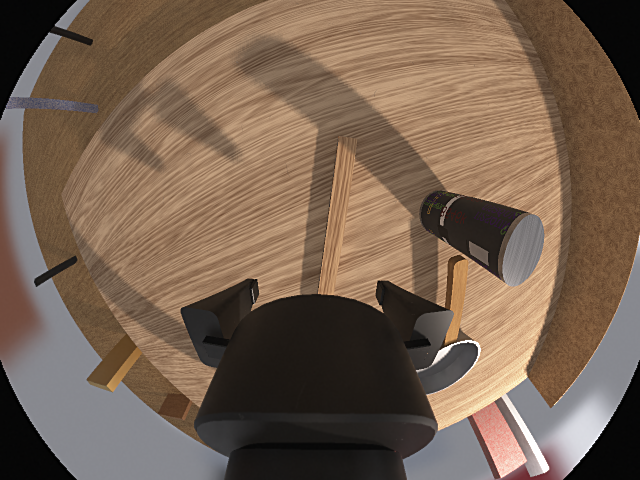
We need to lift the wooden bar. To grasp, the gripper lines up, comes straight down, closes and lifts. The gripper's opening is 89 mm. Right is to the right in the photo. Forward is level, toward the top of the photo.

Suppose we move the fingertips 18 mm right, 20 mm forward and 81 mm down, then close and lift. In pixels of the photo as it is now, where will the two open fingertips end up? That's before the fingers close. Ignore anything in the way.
(292, 231) and (375, 233)

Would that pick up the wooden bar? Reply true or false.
true

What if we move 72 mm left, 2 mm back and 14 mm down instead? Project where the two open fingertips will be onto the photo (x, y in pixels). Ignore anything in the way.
(189, 275) and (283, 281)

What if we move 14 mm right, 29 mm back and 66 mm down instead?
(289, 279) and (371, 279)

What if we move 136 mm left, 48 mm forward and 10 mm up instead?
(116, 232) and (186, 232)

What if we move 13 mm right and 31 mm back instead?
(279, 319) and (386, 318)
